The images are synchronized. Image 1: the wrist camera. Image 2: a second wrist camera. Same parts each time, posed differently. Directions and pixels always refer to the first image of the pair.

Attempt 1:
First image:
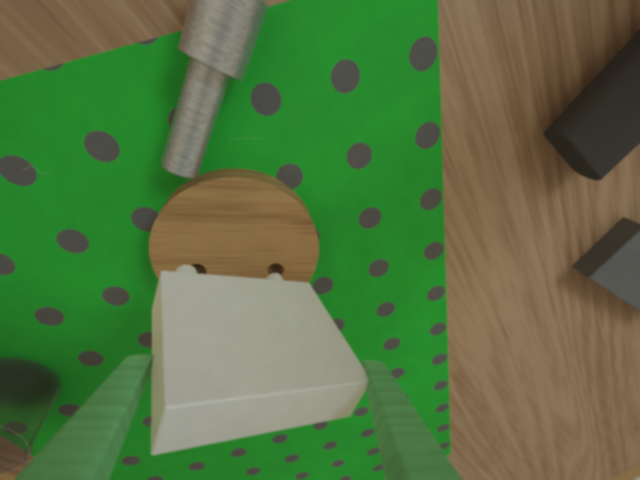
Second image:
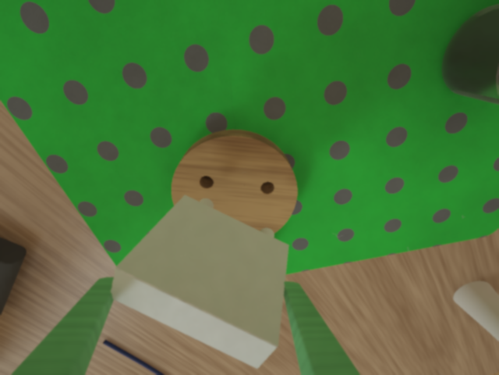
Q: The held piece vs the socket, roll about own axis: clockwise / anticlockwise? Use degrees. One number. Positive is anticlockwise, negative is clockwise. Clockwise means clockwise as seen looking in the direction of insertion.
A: -16
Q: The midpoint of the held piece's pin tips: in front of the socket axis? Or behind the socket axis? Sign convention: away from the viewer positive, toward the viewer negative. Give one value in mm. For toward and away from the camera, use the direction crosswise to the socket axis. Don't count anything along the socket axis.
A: -11.5
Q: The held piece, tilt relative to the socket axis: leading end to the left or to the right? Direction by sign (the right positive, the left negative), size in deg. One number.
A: -13
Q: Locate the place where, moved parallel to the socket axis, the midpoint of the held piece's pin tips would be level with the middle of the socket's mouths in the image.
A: (234, 252)

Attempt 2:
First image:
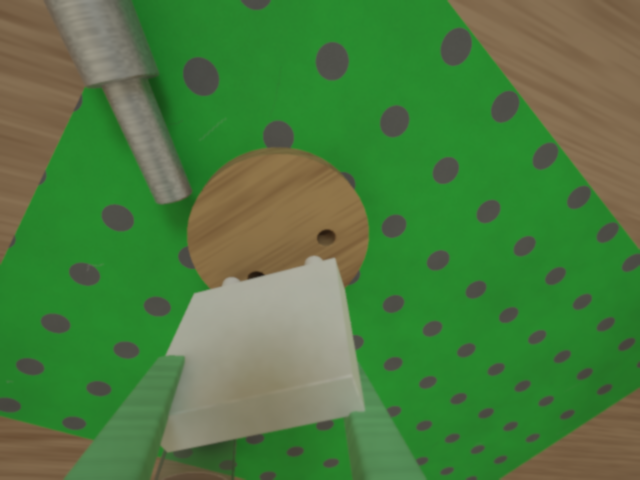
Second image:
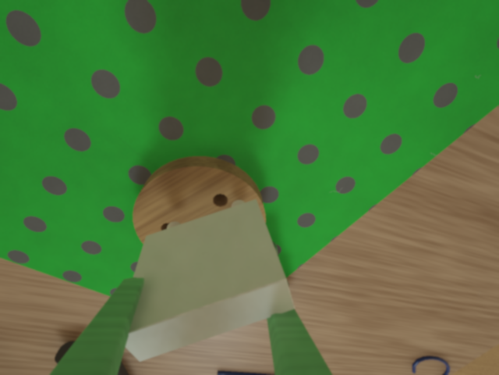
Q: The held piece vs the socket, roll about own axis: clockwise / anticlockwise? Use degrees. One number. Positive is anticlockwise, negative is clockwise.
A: -15
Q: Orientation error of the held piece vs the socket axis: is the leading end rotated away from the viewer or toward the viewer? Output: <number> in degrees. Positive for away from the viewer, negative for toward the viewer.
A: -3
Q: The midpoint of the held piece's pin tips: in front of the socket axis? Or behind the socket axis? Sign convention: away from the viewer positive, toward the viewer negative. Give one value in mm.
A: 3.5
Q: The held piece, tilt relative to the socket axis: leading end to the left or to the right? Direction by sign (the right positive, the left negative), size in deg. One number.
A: 5
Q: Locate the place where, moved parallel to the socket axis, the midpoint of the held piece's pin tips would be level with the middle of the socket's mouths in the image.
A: (272, 266)

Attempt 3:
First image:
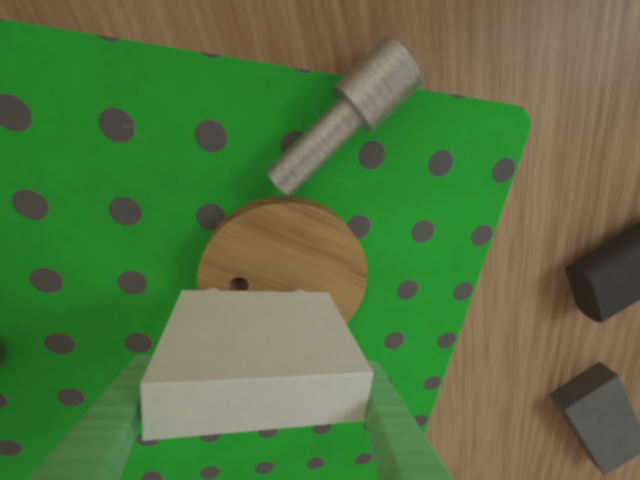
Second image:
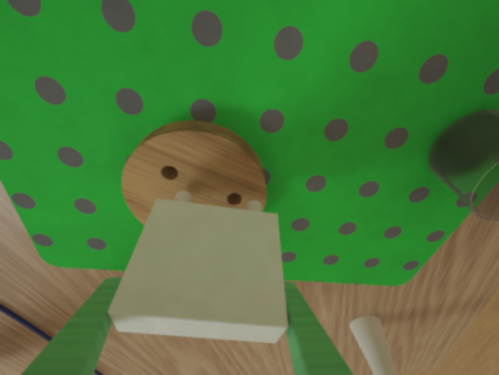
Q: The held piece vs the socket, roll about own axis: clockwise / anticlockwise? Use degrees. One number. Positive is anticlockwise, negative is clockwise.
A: 20
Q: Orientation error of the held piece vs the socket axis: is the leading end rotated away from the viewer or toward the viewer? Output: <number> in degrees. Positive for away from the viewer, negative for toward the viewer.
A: 6
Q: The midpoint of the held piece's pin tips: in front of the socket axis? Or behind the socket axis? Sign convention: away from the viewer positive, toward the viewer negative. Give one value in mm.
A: -5.4
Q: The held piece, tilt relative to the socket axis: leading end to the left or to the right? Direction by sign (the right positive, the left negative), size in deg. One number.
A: -3
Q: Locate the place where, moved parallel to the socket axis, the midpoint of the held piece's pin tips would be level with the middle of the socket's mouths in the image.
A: (257, 290)

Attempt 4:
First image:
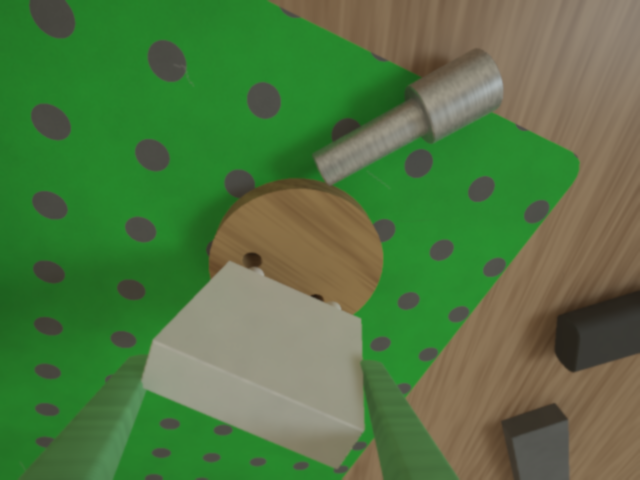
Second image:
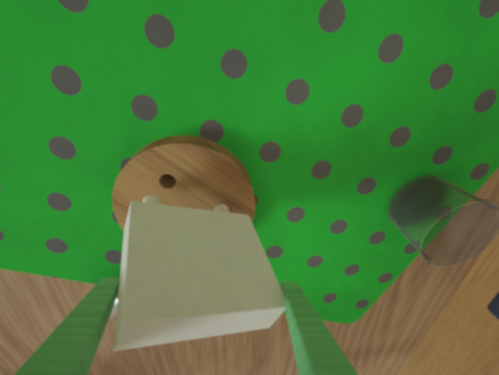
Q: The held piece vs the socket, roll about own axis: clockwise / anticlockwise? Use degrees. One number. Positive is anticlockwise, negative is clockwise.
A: 19
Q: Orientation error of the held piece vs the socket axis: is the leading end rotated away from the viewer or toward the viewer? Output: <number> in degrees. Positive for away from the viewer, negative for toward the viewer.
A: 10
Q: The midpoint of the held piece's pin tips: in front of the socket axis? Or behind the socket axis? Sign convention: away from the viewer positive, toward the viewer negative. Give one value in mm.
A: 1.2
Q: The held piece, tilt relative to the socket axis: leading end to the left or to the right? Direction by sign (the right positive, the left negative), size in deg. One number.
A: 12
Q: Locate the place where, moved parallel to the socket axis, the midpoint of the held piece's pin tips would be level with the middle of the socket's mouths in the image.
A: (293, 283)

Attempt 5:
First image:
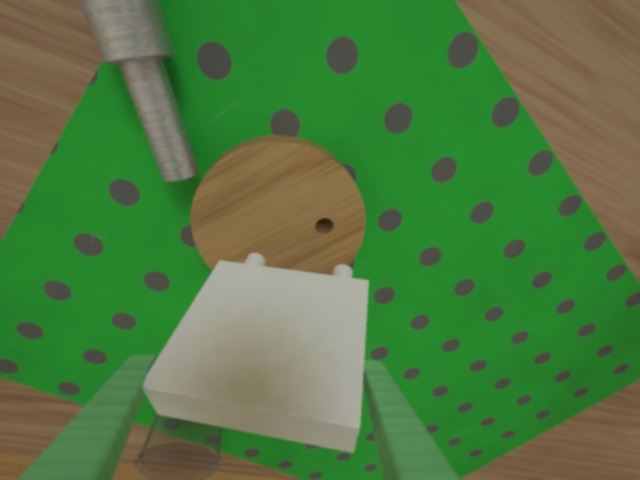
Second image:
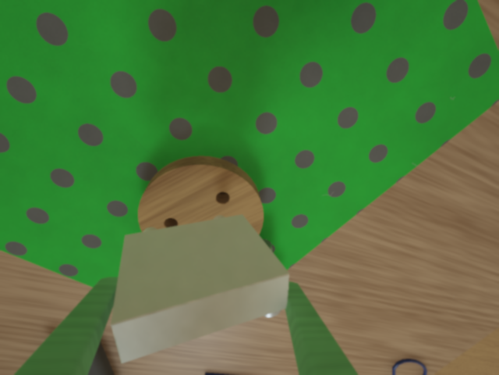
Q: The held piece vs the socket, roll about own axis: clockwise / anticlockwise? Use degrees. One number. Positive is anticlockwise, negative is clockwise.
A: -29
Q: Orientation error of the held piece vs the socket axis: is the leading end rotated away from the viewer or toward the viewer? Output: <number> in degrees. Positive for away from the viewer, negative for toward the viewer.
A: -8
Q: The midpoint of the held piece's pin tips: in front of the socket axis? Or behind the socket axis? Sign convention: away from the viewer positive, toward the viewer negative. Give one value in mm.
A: 1.1
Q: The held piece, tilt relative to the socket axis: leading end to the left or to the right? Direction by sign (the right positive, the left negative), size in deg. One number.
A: 15
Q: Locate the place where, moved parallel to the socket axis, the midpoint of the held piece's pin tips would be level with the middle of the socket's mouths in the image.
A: (297, 245)
